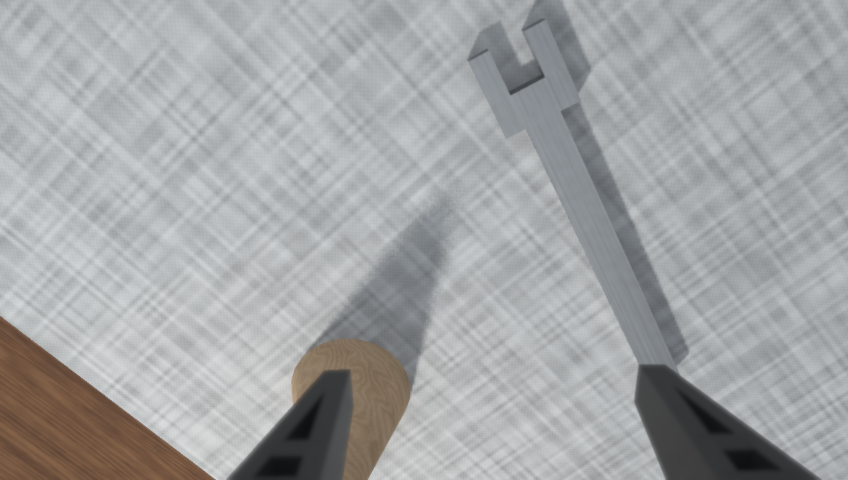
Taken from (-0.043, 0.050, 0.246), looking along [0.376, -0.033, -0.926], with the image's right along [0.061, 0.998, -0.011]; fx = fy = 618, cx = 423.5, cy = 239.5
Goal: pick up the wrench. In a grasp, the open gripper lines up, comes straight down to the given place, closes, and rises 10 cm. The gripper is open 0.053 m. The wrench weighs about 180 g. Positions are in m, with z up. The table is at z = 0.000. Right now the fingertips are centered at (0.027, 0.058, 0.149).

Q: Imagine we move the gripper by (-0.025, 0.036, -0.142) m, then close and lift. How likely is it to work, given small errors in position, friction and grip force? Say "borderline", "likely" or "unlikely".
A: borderline

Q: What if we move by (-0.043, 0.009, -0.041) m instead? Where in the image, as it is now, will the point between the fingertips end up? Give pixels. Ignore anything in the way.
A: (515, 112)

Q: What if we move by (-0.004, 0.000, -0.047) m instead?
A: (476, 263)

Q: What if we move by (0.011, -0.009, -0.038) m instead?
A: (444, 332)

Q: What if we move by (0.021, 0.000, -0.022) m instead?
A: (486, 405)
